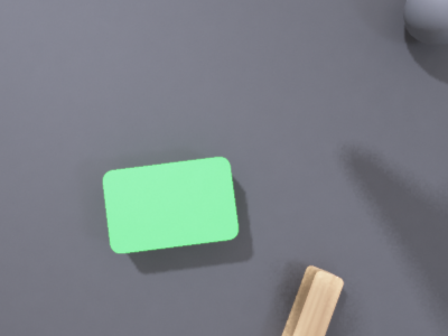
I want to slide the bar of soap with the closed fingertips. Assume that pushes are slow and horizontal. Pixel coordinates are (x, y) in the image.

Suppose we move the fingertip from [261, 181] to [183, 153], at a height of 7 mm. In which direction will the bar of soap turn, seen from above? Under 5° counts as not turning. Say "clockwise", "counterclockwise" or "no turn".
counterclockwise
